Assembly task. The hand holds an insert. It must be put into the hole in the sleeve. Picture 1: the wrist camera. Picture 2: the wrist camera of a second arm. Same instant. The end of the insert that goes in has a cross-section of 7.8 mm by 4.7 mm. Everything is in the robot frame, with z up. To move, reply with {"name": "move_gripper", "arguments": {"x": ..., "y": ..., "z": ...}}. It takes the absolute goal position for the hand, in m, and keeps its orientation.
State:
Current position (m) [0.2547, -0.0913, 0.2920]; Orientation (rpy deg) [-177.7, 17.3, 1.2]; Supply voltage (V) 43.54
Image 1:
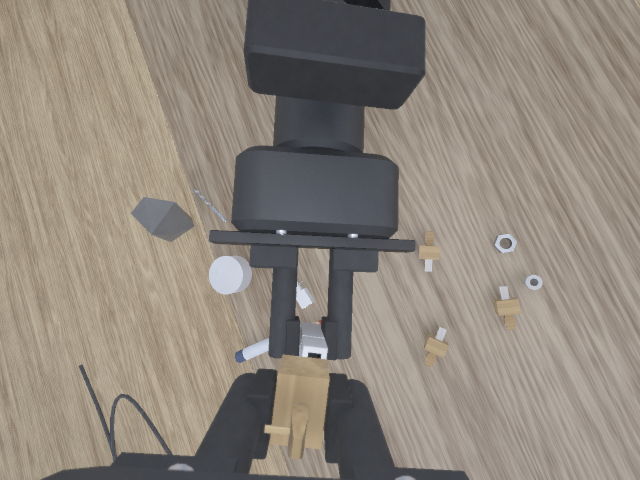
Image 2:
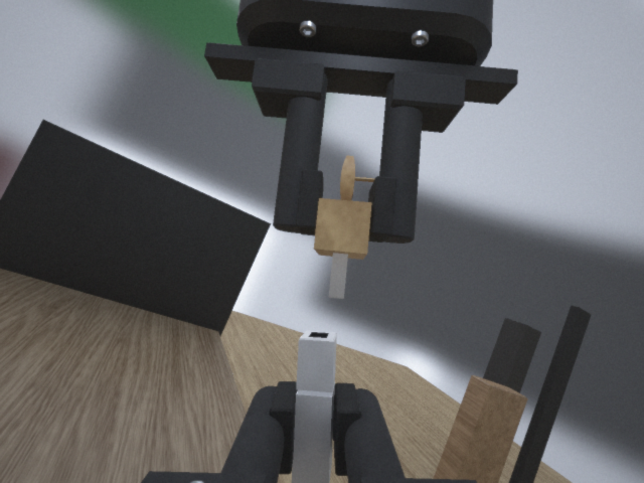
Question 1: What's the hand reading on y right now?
-0.0913 m
